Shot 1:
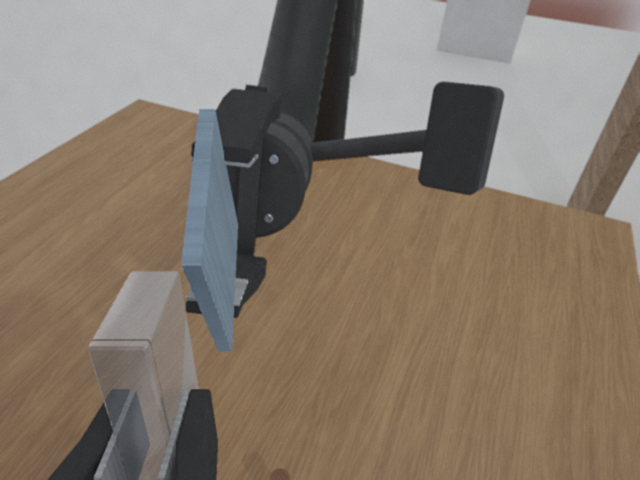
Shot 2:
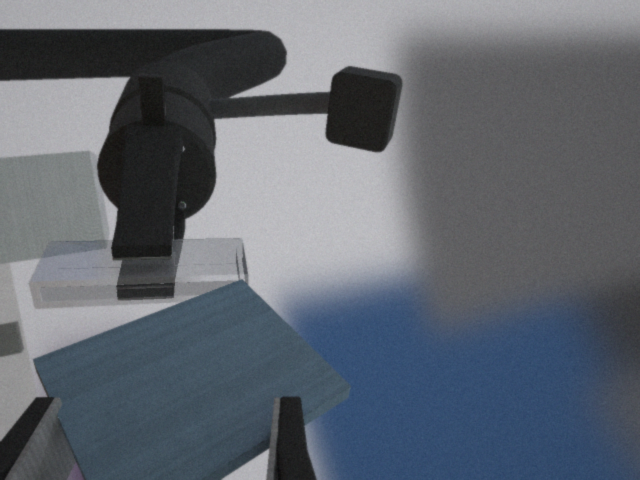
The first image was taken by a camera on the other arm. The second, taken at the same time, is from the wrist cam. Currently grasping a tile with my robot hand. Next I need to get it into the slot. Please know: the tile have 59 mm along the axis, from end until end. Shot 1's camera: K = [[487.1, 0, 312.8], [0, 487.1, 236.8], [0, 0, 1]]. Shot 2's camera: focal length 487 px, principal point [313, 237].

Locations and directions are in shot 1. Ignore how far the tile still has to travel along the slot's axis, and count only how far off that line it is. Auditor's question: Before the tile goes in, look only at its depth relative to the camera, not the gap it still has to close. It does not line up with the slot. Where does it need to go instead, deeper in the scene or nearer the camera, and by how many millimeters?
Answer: Deeper in the scene, 6.0 mm

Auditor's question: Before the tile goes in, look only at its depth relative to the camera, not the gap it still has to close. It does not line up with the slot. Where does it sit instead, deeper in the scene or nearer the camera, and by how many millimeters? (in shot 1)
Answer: Nearer the camera, 6.0 mm

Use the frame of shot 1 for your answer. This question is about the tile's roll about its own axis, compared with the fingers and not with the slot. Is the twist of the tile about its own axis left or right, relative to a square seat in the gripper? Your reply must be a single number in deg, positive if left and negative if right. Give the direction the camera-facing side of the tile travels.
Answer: +9

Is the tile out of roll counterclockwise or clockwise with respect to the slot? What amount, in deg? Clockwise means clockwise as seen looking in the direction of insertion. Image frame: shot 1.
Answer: Counterclockwise, 1°

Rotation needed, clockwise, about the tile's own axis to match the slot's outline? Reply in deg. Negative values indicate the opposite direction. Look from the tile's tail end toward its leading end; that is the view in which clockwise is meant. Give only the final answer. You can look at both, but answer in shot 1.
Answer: +1

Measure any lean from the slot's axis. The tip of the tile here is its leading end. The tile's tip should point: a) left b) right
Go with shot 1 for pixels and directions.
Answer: a

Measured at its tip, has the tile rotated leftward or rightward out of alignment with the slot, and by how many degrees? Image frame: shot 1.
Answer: Rightward, 11°

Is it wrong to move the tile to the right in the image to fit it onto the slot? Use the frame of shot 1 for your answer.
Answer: Yes

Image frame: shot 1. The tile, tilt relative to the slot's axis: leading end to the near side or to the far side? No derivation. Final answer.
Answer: Far side
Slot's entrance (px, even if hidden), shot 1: [176, 381]
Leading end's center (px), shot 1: [211, 316]
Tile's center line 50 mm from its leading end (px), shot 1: [220, 193]
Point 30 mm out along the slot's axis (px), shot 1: [197, 314]
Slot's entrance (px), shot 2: [145, 291]
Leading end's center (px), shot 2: [151, 319]
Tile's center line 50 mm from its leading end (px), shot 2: [232, 430]
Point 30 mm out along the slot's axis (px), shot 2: [137, 347]
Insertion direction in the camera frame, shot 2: [-0.20, -0.51, 0.83]
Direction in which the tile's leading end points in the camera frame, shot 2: [-0.63, -0.48, 0.61]
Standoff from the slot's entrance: 23.8 mm
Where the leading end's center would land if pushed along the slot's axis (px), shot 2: [155, 276]
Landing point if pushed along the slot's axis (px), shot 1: [196, 370]
